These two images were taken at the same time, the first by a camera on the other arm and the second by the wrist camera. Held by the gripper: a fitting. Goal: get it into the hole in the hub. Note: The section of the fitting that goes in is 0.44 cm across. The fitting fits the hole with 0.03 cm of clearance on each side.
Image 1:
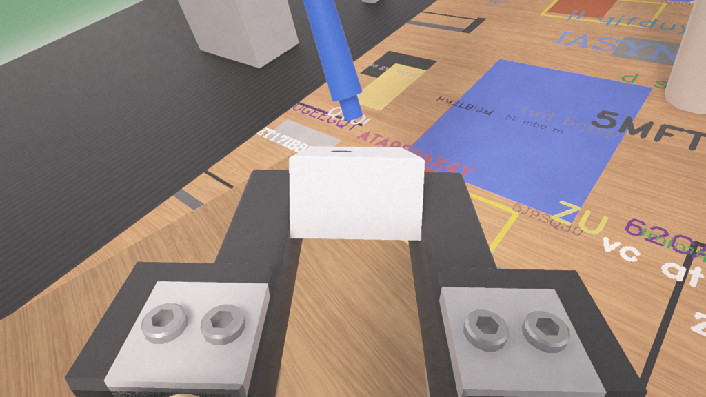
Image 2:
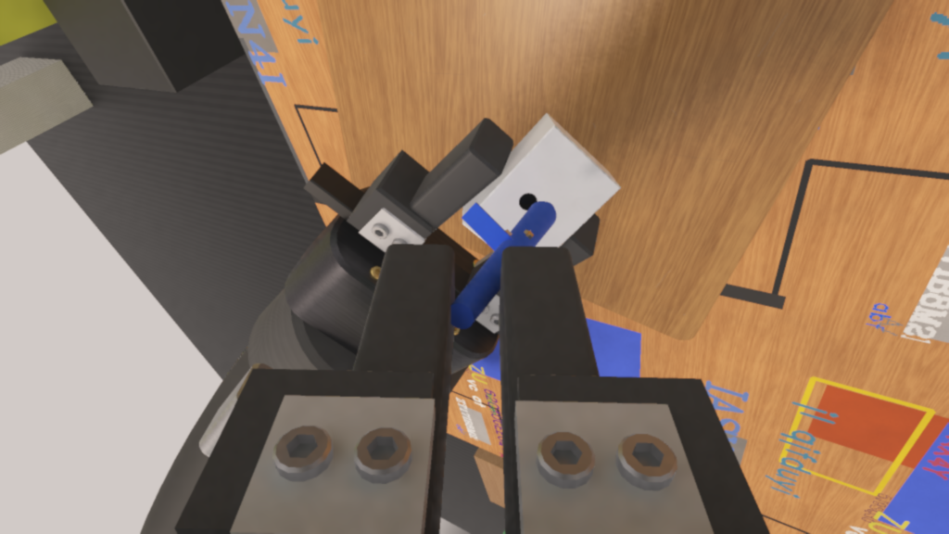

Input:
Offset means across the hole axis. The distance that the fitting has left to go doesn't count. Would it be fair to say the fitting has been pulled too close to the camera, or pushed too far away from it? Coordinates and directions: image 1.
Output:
pushed
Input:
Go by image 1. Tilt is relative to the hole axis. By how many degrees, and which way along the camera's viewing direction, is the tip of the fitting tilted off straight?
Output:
9° away from the camera
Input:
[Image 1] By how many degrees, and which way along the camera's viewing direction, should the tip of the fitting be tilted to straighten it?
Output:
9° toward the camera
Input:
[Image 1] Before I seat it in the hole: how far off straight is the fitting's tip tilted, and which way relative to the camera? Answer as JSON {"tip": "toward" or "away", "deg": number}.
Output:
{"tip": "away", "deg": 9}
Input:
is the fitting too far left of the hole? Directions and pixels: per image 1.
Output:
no
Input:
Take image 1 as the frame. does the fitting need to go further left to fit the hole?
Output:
yes
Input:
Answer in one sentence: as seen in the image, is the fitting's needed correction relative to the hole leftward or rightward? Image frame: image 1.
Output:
Its needed correction is leftward.
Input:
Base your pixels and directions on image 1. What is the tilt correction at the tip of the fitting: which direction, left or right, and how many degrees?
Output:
Left, 18°
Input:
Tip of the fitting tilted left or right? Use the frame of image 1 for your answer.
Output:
Right
